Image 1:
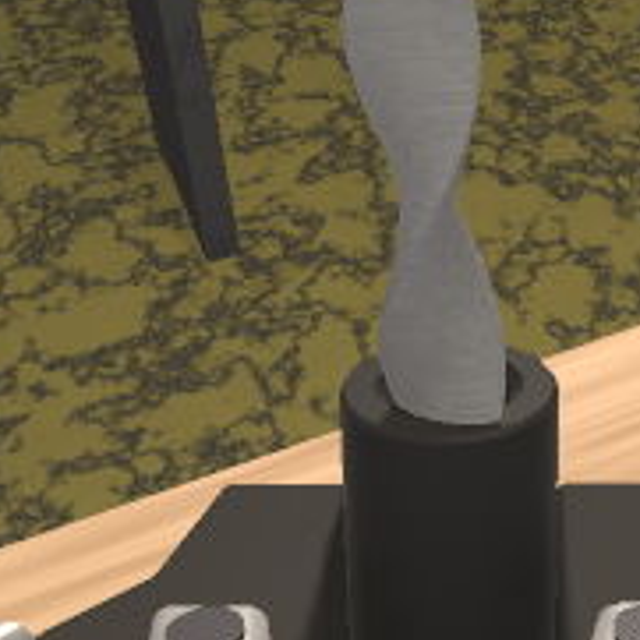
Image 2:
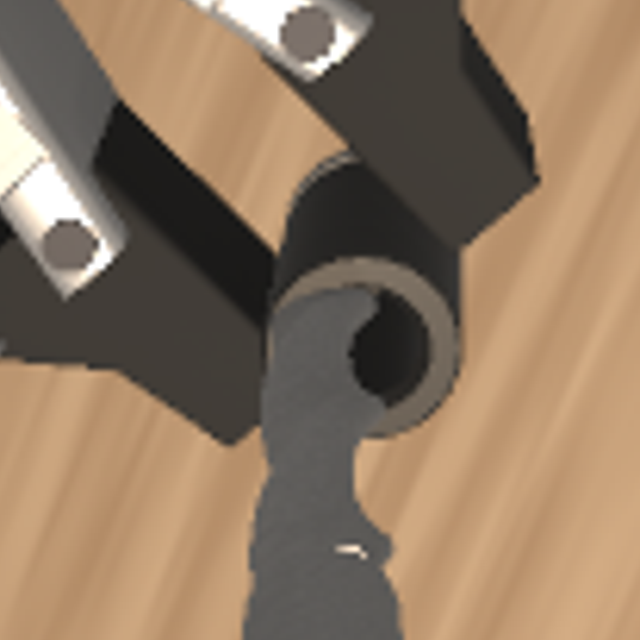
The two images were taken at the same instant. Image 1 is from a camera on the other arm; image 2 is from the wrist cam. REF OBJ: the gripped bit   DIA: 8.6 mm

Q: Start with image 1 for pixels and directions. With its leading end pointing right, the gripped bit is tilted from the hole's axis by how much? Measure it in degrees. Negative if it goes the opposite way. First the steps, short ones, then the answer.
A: Leading end at (447, 406)
20 mm back along its center line: (420, 128)
If it were straight, that would be at (443, 127)
The difference has a component of 22.4 px left
At about 15.59 px/mm, that's 22.4 / 15.59 = 1.4 mm
Its back end leans asin(1.4 / 20) = 4° that way, so its leading end points right
Answer: 4
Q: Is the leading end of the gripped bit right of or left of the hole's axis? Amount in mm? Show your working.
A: Leading end at (447, 406), hole at (449, 383)
Gap along the axis ≈ 0.4 mm
Pushed straight in, it lands at (447, 412)
Its miss has a component of 2.2 px left
Scale that way ≈ 14.18 px/mm
Offset = 2.2 / 14.18 = 0.2 mm
Answer: Left, 0.2 mm
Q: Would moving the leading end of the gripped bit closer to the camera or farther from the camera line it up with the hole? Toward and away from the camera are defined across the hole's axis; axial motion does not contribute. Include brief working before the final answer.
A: Image 1: leading end at (447, 406), hole at (449, 383)
Image 2: leading end at (323, 314), hole at (362, 349)
Let g be the gap along the axis, d the offset away from image 1's camera, and s the offset to the right in image 1
s ≈ -0.2 mm
In image 1 it looks -1.6 mm out along the axis: 0.89 g + 0.46 d = -1.6
In image 2 it looks -3.3 mm across the axis (right is positive): 0.78 d - 0.62 s = -3.3
Solving: g = 0.5 mm, d = -4.4 mm
Answer: Farther
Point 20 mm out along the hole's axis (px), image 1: (445, 116)
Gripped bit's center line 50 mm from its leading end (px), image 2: (322, 616)
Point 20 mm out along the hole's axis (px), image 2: (352, 463)
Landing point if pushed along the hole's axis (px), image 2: (323, 312)
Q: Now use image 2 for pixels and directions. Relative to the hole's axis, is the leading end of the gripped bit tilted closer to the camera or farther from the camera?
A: Farther
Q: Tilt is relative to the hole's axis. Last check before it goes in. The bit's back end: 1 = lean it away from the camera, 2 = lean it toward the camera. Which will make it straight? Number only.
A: 1
